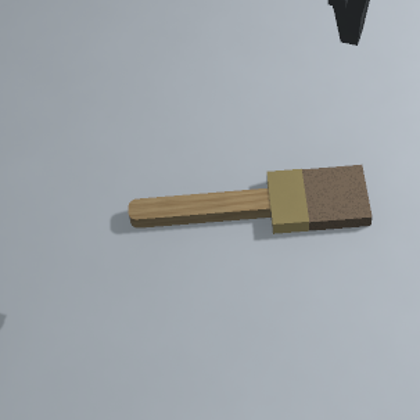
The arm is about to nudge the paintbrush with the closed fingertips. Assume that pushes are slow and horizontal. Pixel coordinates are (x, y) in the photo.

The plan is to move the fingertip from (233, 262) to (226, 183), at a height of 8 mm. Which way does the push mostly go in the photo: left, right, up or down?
up

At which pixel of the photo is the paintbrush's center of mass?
(271, 202)

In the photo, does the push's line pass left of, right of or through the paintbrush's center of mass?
Left of it

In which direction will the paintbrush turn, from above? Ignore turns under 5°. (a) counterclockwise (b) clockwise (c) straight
b
